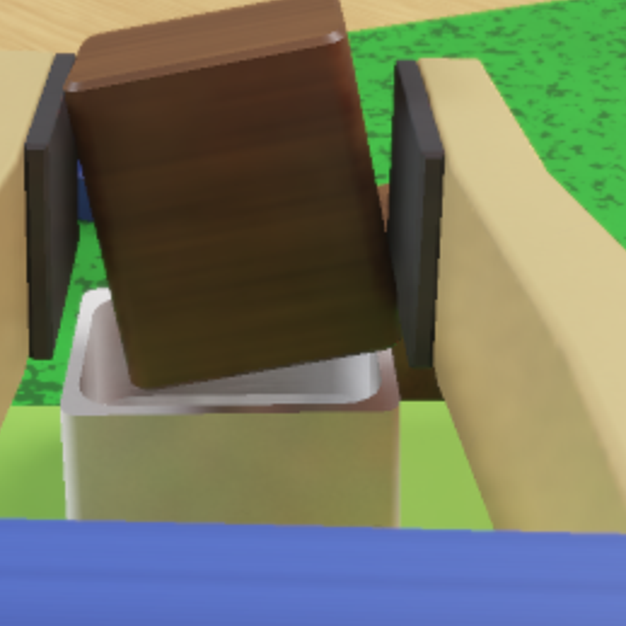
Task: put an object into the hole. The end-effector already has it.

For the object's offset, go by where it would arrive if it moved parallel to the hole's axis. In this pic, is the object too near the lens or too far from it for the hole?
Too near
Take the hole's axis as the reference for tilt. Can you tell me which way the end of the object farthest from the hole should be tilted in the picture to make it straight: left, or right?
Right
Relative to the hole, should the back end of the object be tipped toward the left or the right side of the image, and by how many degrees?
Toward the right side, 9.9 degrees
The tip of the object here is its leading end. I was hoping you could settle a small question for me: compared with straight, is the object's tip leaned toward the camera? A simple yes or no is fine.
Yes
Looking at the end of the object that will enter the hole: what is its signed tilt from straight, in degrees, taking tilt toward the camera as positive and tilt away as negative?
4.1°
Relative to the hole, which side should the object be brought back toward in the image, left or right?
Left
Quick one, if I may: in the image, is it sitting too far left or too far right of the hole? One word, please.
right
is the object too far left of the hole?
no
